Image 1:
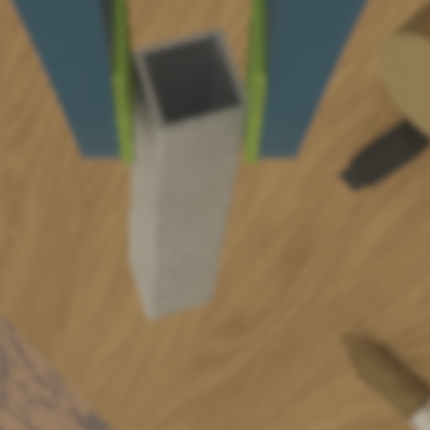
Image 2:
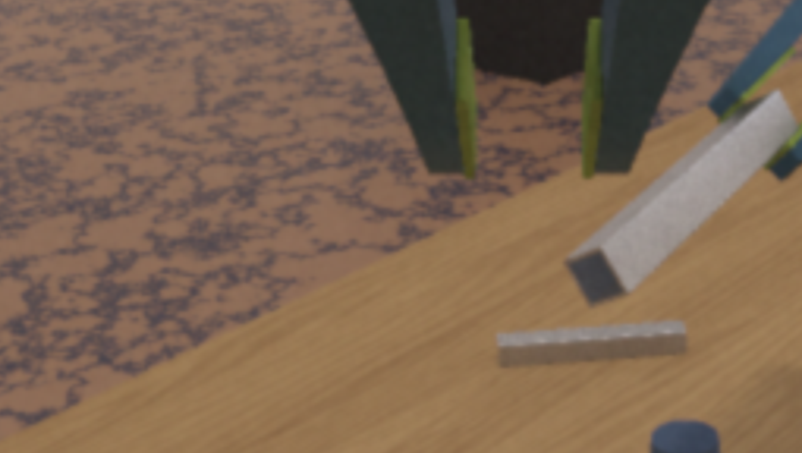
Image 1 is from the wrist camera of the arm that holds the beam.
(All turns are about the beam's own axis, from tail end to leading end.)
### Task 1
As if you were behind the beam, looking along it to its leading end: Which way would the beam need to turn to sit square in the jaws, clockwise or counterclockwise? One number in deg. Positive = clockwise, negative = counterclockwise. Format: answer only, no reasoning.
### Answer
+17

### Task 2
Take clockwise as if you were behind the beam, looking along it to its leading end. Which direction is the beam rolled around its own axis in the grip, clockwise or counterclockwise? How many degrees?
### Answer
Counterclockwise, 17°

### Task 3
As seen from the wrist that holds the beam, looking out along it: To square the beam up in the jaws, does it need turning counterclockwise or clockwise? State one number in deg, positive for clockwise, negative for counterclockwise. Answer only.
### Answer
+17
